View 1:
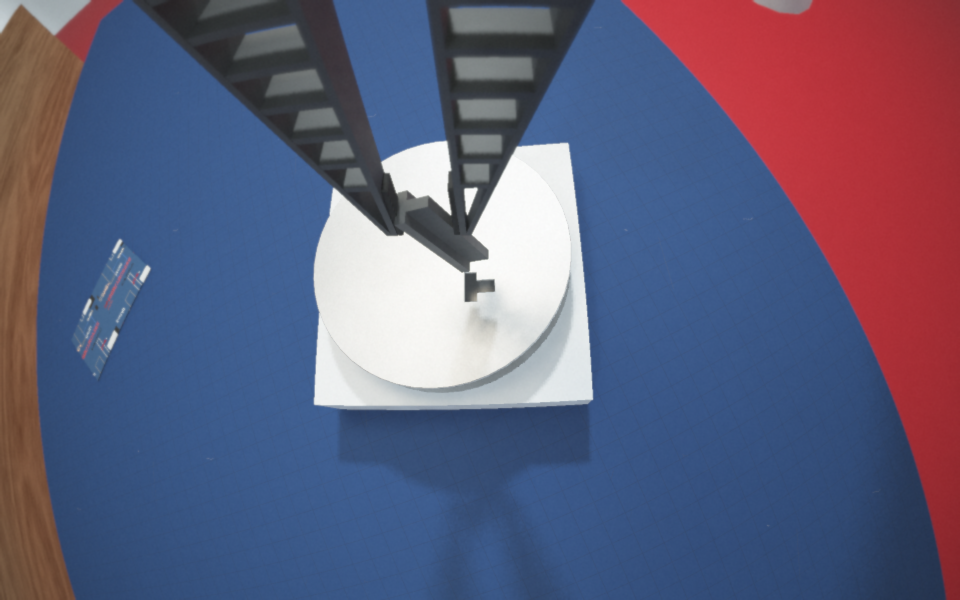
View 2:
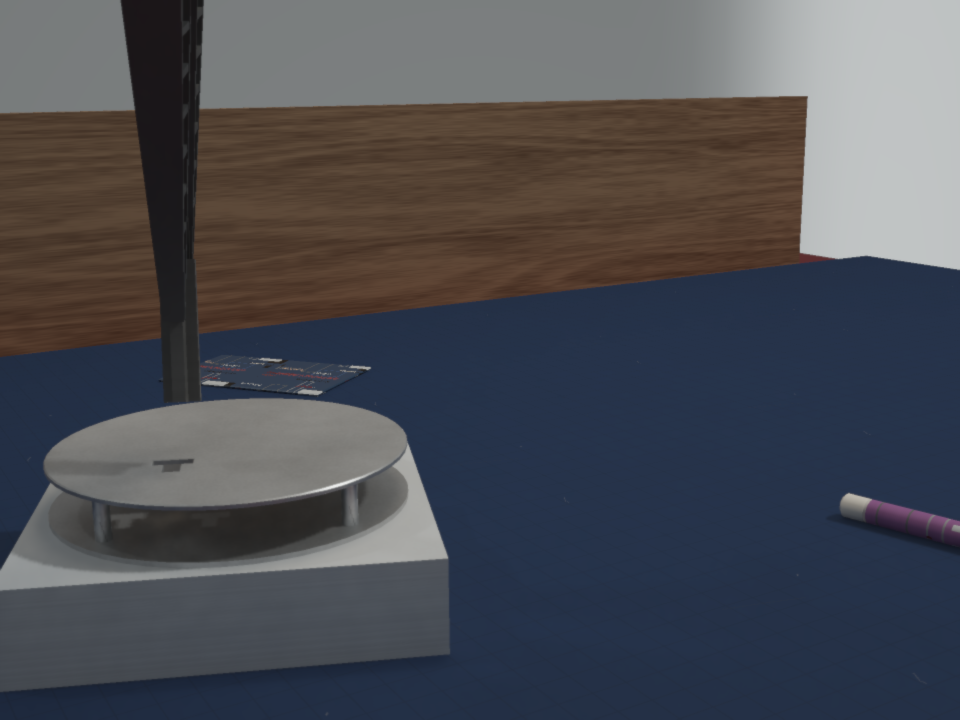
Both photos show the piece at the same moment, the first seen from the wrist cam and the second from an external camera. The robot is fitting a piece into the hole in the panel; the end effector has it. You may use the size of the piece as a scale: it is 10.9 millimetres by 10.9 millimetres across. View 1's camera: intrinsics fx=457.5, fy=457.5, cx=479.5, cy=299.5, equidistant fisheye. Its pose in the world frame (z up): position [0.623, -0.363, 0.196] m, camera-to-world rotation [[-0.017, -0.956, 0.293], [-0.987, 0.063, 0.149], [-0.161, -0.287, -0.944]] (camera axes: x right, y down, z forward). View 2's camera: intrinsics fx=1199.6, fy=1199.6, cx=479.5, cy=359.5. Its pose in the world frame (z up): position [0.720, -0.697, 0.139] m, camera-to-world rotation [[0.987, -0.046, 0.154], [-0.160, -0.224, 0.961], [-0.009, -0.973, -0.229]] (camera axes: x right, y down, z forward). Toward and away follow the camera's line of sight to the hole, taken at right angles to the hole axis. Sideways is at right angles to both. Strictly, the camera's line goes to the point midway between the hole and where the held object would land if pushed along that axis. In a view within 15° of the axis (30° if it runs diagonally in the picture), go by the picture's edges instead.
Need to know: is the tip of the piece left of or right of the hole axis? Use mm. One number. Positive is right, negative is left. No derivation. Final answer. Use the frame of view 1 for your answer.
3.4

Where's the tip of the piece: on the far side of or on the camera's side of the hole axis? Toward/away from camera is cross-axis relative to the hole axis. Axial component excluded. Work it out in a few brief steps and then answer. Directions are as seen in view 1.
View 1: bottom at (475, 256), hole at (479, 286)
View 2: bottom at (181, 402), hole at (171, 465)
Let g be the gap along the axis, d the offset away from view 1's camera, and s the offset to the right in view 1
s ≈ 3.4 mm
In view 1 it looks 10.1 mm out along the axis: 0.35 g + 0.93 d - 0.02 s = 10.1
In view 2 it looks 18.7 mm out along the axis: 0.95 g + 0.09 d - 0.29 s = 18.7
Solving: g = 20.4 mm, d = 3.3 mm
Answer: far side

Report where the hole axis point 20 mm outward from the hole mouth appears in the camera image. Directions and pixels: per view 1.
(470, 268)

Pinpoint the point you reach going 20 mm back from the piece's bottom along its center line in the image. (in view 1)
(449, 235)

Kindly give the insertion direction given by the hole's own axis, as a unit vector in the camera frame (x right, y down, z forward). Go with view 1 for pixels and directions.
[0.16, 0.29, 0.94]

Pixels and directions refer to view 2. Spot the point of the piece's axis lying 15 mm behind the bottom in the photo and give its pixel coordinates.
(179, 352)

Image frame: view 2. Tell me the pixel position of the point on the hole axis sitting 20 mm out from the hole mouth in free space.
(167, 402)

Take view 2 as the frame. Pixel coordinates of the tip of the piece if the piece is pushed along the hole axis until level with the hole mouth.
(185, 466)

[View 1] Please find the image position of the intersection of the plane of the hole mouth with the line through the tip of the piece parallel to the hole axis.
(483, 275)

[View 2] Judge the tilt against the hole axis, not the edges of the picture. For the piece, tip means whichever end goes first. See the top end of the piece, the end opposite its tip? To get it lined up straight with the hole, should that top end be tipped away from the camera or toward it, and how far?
Toward the camera, 15 degrees.

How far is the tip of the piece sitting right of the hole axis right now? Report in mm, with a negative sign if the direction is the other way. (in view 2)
4.1

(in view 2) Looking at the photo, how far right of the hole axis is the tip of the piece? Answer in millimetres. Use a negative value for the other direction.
4.1
